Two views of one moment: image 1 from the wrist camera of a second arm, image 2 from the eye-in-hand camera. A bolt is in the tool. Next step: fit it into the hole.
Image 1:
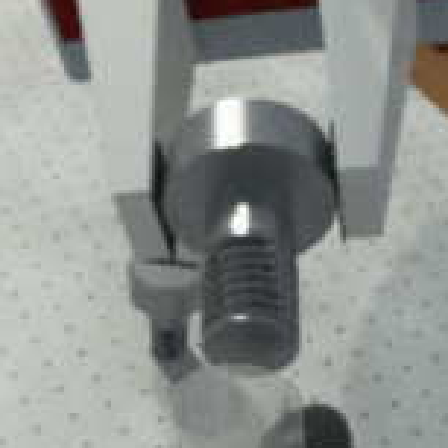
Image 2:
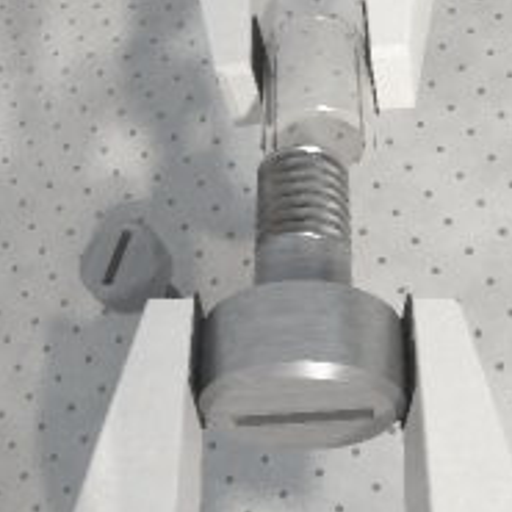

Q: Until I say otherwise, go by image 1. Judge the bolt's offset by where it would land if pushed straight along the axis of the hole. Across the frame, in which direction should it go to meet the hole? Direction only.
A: left
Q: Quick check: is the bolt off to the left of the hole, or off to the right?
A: It's off to the right.
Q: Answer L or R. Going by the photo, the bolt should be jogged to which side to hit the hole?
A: L
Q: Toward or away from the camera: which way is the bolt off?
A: Toward the camera
